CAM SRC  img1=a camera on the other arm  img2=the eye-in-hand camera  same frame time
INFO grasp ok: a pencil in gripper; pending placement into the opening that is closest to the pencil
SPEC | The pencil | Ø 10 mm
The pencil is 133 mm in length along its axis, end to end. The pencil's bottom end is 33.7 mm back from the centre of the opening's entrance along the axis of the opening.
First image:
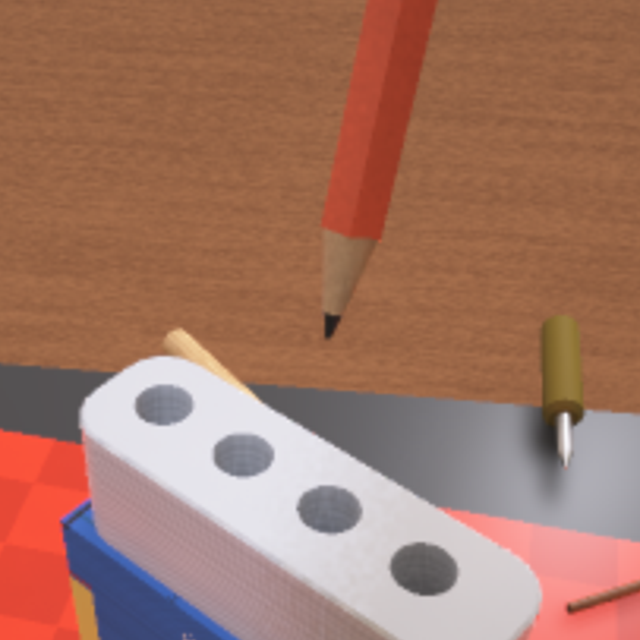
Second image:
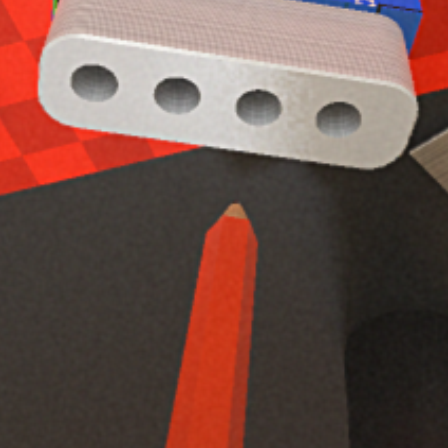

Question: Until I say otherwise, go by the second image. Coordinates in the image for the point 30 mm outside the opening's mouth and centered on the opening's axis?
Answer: (257, 197)
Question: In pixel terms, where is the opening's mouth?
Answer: (258, 108)
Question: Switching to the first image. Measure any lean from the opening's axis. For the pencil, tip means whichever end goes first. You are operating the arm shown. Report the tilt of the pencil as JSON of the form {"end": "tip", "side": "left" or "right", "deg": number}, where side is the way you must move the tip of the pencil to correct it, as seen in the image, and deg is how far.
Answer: {"end": "tip", "side": "right", "deg": 7}
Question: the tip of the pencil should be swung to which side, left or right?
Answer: right
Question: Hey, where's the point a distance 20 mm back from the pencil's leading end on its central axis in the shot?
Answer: (357, 204)
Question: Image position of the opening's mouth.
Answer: (329, 509)
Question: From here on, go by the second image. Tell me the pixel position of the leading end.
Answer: (236, 201)
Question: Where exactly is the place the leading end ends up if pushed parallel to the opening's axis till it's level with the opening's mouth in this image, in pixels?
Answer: (240, 100)
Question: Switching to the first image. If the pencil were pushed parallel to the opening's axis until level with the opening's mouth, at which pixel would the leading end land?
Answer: (313, 491)
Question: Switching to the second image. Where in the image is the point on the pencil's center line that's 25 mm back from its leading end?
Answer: (229, 258)
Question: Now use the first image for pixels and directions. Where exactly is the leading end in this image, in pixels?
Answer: (327, 338)
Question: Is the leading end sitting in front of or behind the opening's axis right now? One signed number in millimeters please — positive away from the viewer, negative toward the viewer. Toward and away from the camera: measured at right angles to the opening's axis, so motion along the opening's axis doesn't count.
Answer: 3.7
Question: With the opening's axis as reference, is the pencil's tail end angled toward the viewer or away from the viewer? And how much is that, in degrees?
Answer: away, 19°
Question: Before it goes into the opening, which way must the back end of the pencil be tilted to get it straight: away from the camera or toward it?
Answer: The back end must be tilted 19° toward the camera.
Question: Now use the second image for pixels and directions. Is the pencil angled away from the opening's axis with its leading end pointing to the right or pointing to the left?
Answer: right
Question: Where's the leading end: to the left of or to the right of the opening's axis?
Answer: left
